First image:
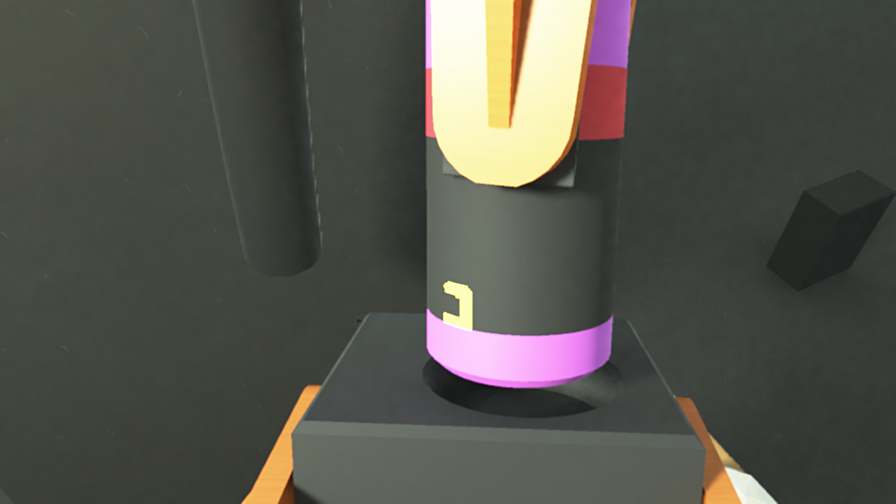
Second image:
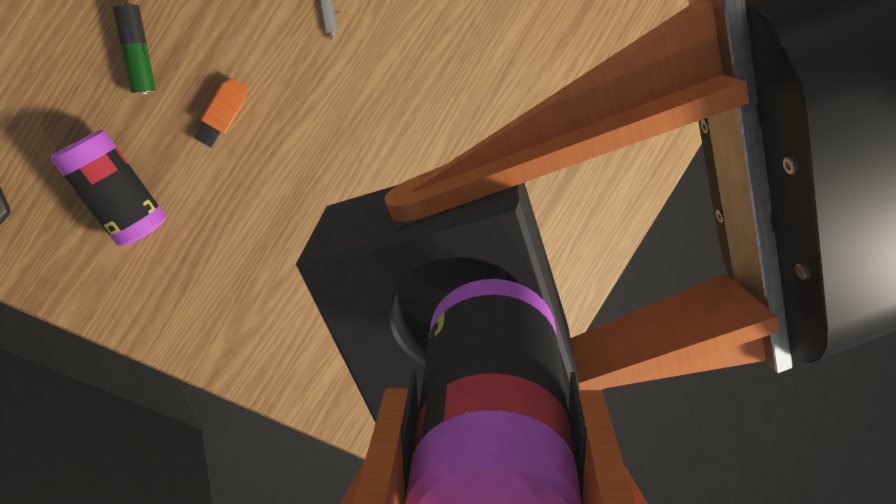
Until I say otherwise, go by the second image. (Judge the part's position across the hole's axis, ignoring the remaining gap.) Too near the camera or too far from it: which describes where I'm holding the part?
Too near the camera.

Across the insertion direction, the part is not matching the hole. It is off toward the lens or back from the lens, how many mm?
Toward the lens, 1.9 mm.

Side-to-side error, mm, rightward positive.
9.2 mm

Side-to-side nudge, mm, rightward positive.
-9.2 mm

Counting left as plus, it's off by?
-9.2 mm
